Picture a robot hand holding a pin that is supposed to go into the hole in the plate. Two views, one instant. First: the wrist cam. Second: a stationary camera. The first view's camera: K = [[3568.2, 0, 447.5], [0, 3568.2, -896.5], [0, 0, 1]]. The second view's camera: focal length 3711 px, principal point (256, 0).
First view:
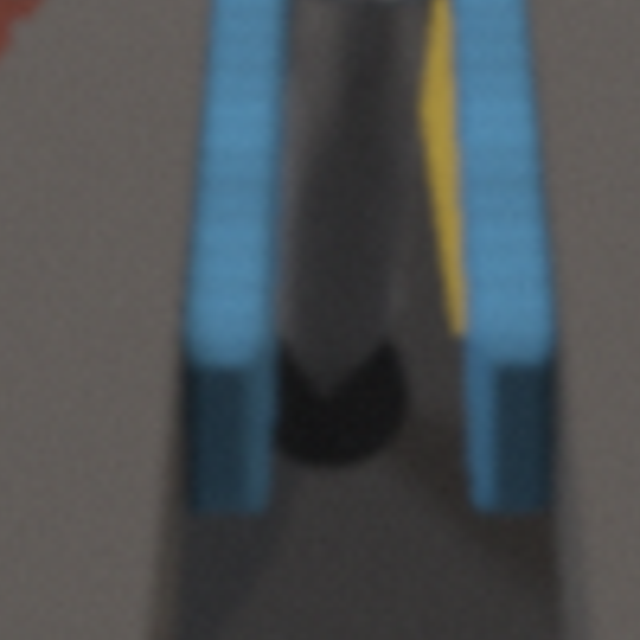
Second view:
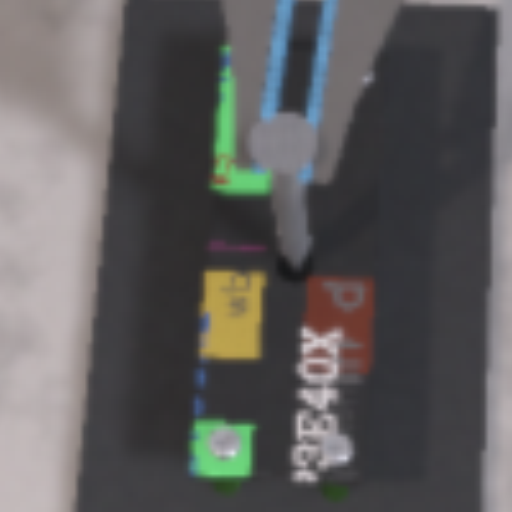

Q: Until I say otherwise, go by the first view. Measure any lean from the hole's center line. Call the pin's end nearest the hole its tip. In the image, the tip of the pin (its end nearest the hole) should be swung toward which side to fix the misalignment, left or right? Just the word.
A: right

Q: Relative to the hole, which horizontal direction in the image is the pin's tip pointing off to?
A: Left
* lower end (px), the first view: (324, 385)
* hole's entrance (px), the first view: (330, 390)
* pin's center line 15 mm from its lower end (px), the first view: (341, 213)
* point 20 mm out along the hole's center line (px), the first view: (326, 154)
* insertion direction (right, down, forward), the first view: [-0.02, 0.70, 0.71]
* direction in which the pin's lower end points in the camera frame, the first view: [-0.07, 0.70, 0.71]
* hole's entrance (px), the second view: (295, 266)
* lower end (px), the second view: (296, 266)
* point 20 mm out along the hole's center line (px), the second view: (294, 208)
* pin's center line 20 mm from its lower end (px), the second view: (290, 207)
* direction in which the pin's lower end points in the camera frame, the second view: [0.06, 0.56, 0.83]
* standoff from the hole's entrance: 0 mm
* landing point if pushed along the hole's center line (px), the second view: (296, 267)
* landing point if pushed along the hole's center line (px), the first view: (325, 387)
